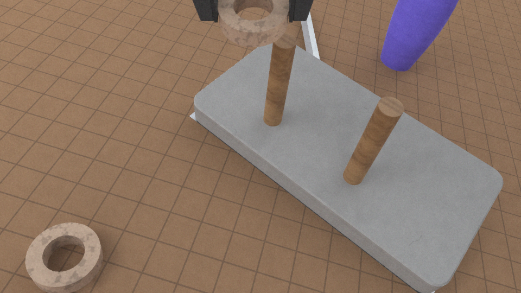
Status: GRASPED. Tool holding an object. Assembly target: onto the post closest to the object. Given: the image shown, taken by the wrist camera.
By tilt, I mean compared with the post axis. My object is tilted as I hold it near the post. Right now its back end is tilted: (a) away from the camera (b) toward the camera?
b
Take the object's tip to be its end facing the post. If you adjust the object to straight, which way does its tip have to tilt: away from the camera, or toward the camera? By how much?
Toward the camera, 6 degrees
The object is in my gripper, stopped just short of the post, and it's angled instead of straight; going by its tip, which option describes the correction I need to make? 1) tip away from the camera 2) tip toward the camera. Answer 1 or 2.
2
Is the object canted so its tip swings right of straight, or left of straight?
Right
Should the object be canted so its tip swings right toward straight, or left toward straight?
Left
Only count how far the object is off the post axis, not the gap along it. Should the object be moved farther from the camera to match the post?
Yes
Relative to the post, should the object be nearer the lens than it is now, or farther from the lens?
Farther
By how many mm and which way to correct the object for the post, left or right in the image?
11.4 mm right
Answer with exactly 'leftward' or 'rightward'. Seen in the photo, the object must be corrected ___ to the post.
rightward
